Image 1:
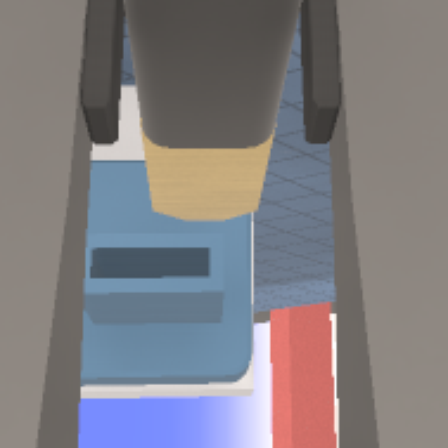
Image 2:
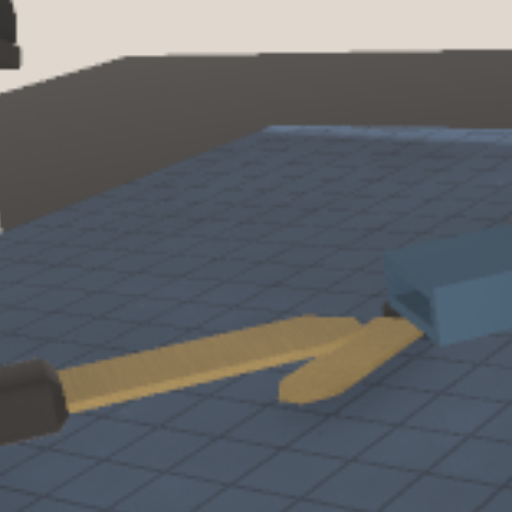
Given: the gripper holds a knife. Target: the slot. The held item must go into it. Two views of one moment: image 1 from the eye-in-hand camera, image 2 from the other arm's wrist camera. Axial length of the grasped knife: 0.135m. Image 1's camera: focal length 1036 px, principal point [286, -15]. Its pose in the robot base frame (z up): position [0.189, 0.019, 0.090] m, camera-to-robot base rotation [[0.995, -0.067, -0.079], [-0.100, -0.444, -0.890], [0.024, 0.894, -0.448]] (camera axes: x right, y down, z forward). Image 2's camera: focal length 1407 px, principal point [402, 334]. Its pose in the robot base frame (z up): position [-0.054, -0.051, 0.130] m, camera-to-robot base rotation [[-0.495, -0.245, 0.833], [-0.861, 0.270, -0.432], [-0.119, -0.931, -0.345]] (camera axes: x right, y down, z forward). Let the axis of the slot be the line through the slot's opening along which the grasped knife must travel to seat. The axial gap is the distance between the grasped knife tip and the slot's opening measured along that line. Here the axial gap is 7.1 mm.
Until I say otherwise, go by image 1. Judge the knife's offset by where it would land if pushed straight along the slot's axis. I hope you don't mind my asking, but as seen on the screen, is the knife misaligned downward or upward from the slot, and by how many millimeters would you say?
Upward, 6.2 mm
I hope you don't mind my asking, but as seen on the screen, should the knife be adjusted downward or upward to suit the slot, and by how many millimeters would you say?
Downward, 6.2 mm
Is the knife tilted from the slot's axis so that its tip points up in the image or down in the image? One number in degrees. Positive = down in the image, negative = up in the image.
0
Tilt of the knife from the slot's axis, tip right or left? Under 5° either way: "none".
none
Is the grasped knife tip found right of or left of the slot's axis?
Right
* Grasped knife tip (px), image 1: [205, 217]
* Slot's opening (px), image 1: [150, 262]
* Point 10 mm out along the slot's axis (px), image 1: [147, 249]
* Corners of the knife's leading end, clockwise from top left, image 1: [184, 215], [225, 214], [225, 219], [184, 220]
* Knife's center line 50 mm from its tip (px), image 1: [208, 121]
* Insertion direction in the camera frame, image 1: [-0.07, 0.45, 0.89]
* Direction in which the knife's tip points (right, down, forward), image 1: [-0.08, 0.44, 0.89]
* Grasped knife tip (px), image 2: [358, 324]
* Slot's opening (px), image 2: [410, 297]
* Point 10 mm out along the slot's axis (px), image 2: [355, 310]
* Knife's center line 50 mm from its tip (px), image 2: [77, 388]
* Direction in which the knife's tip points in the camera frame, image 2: [0.94, -0.22, 0.28]
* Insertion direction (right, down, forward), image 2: [0.93, -0.23, 0.29]
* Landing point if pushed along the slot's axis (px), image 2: [395, 315]
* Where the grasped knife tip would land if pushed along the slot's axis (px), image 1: [205, 227]
